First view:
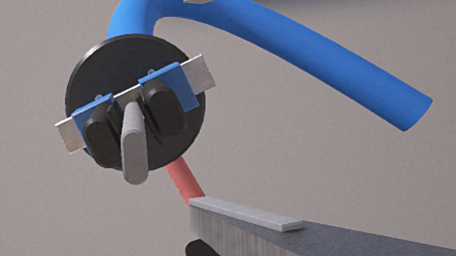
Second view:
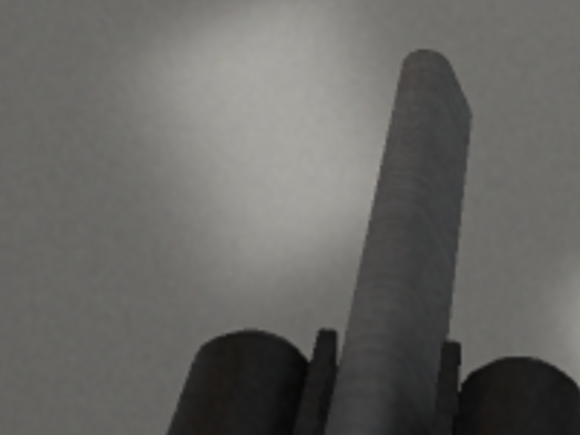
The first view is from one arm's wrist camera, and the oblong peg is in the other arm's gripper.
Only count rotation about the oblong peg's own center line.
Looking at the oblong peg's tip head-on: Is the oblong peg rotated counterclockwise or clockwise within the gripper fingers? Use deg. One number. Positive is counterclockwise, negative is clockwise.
-22
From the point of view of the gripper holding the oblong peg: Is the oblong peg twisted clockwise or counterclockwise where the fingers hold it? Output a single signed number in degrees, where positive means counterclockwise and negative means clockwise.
22
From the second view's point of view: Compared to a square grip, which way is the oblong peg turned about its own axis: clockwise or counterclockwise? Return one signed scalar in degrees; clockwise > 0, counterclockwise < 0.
-22
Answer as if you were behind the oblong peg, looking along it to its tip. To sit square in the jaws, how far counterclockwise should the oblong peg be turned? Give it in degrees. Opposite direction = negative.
-22
